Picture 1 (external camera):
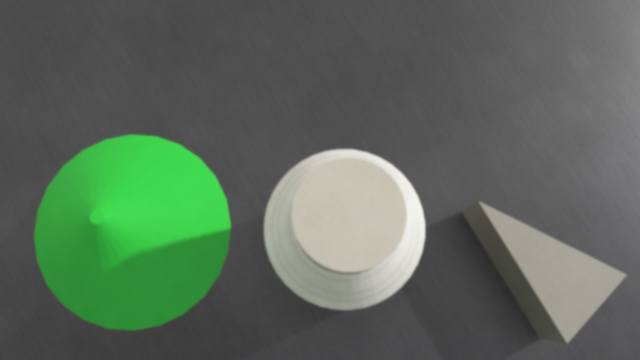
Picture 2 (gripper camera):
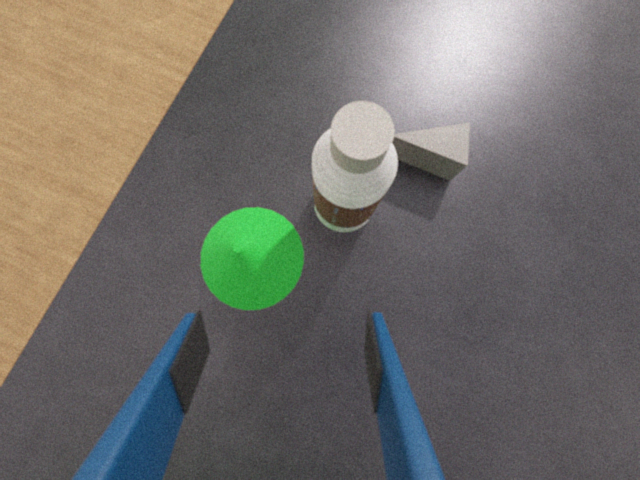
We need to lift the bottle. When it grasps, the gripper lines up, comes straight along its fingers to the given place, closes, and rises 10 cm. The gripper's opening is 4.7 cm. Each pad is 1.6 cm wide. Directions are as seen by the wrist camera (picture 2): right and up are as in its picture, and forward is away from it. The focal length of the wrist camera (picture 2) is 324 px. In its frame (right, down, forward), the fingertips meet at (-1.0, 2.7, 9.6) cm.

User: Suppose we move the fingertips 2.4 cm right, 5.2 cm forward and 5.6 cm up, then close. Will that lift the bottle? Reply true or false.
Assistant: false

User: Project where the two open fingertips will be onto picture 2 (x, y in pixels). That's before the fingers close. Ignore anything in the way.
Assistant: (299, 176) and (402, 176)
